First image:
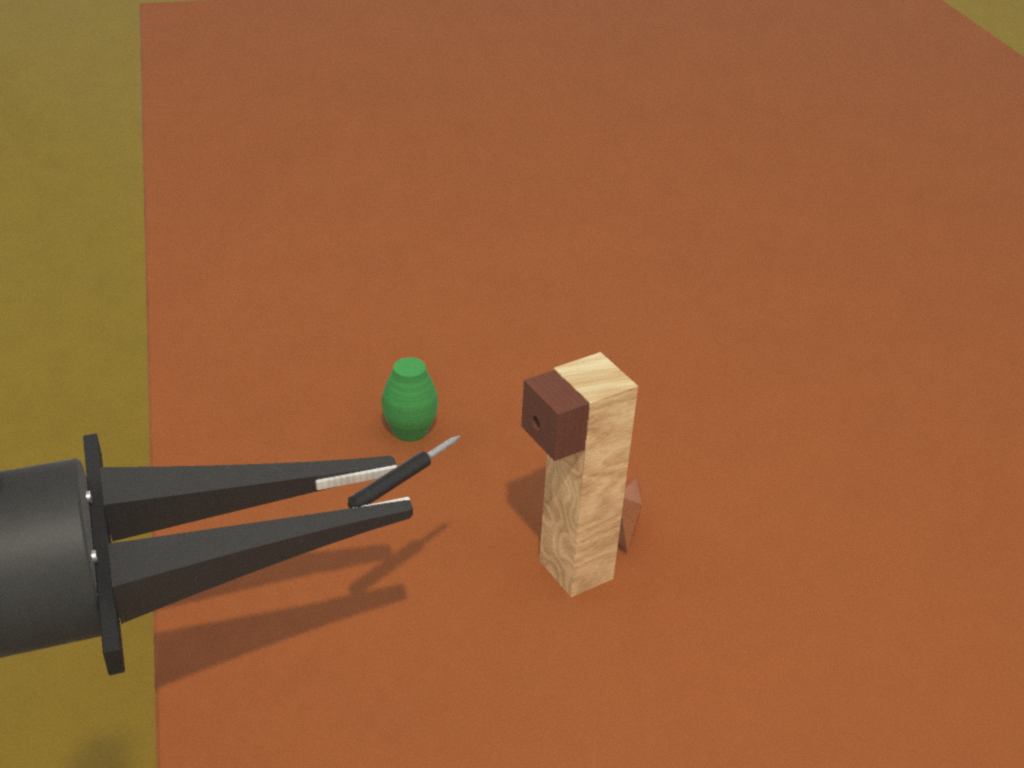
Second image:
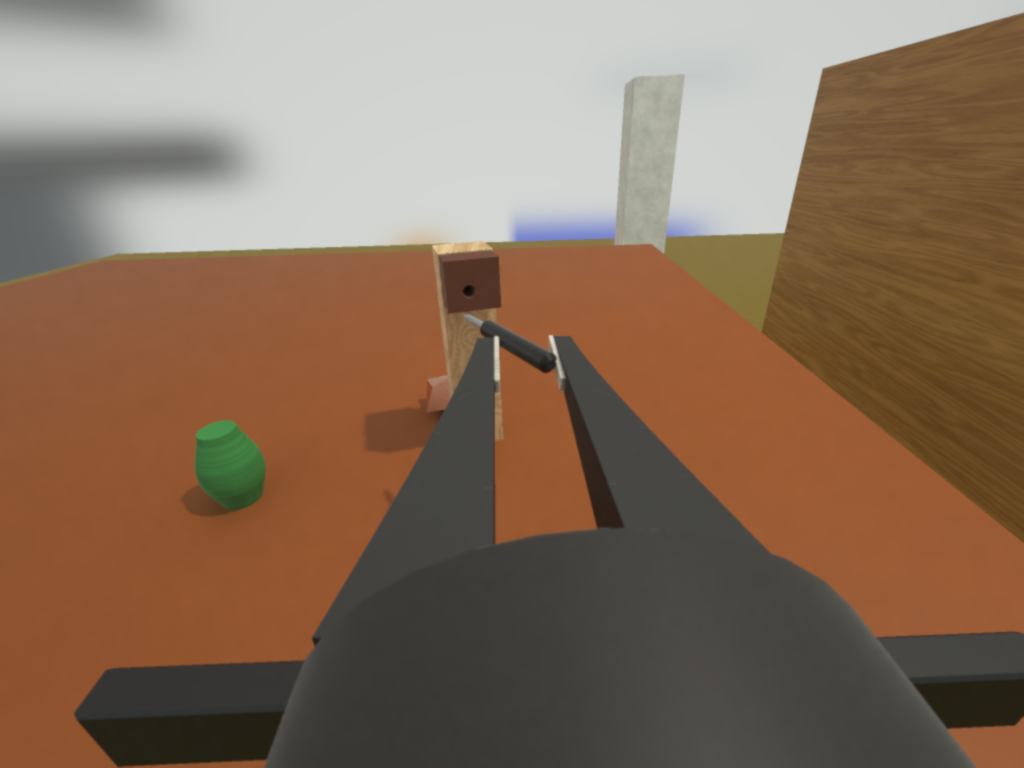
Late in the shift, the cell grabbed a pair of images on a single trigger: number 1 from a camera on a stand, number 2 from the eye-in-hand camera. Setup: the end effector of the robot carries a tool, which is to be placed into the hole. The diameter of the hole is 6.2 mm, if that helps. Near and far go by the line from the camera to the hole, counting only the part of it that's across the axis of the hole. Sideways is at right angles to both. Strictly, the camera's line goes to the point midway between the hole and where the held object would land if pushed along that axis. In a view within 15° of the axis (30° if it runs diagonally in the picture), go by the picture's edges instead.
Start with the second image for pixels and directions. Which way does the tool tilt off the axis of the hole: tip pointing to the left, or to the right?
left

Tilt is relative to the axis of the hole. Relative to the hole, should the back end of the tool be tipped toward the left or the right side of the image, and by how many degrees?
Toward the left side, 15 degrees
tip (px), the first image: (460, 436)
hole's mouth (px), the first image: (535, 422)
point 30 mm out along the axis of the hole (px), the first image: (478, 442)
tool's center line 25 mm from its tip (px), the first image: (420, 461)
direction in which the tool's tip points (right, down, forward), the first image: [0.67, -0.42, 0.62]
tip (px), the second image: (463, 315)
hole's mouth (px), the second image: (469, 291)
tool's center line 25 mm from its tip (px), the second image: (491, 330)
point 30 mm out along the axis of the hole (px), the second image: (480, 308)
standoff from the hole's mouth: 34.7 mm
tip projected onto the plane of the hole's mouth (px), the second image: (452, 294)
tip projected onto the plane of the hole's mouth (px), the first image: (525, 413)
